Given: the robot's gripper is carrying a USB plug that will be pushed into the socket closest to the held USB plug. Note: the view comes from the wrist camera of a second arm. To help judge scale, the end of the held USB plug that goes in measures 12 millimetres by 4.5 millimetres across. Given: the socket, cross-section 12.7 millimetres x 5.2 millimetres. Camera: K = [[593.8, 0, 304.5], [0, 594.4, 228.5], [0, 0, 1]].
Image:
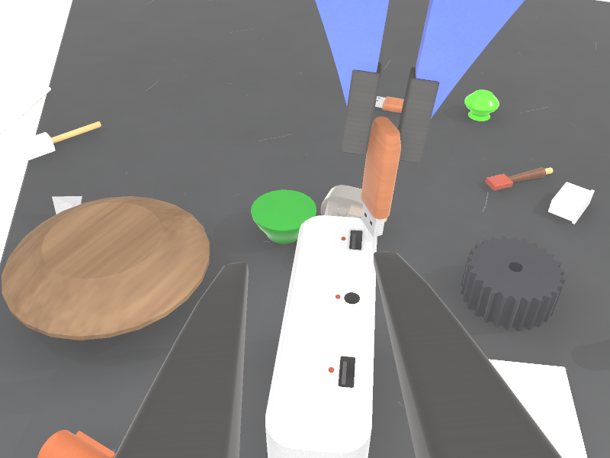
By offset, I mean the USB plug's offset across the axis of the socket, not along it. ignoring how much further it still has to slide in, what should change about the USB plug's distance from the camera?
make it closer
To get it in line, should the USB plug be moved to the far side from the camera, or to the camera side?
To the camera side, 5.2 mm.
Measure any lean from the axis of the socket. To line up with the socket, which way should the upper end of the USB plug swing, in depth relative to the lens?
Away from the lens
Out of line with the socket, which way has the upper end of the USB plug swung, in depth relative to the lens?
Toward the lens
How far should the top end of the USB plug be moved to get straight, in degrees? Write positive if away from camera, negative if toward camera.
+4°
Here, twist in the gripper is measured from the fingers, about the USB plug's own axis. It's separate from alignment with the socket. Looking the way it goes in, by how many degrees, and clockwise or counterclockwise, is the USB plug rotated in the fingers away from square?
It's rotated 30° counterclockwise away from square.
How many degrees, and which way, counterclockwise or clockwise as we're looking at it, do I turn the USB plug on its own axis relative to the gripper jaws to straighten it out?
30 degrees clockwise
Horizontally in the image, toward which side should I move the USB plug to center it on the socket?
The left.
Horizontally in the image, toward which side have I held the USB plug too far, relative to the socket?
The right.
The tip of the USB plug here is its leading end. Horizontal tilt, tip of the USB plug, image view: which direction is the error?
Left
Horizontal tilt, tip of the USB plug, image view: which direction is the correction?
Right
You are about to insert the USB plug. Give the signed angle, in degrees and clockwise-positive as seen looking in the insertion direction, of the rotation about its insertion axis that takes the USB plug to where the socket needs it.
+28°
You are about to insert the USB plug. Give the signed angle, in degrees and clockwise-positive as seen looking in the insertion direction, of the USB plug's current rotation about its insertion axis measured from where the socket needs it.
-28°
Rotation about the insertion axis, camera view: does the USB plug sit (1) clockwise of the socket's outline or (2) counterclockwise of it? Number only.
2
